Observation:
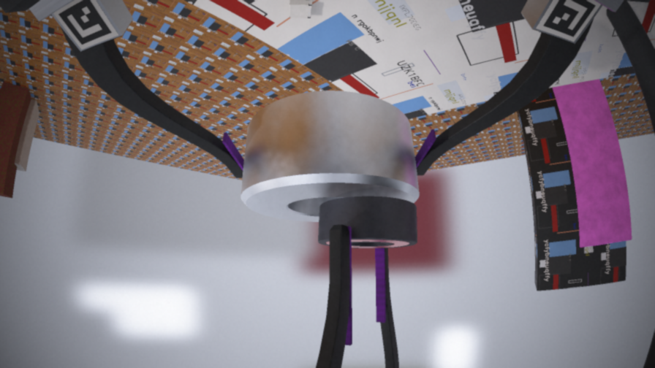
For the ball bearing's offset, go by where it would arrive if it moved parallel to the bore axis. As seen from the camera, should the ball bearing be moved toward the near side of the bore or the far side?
far
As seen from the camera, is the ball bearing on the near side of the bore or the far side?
near
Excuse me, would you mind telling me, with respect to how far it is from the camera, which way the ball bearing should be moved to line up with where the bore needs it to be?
Farther from the camera
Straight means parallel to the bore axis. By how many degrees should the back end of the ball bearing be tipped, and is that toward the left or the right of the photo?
3°, toward the right.
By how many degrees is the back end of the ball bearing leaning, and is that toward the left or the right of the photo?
3°, toward the left.
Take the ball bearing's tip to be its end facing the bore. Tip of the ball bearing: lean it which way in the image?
Left
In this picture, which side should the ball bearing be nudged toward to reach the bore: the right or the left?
It should be nudged toward the left.
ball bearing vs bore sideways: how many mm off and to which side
16.1 mm, right
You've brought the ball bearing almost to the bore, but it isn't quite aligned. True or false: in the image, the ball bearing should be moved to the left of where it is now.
True
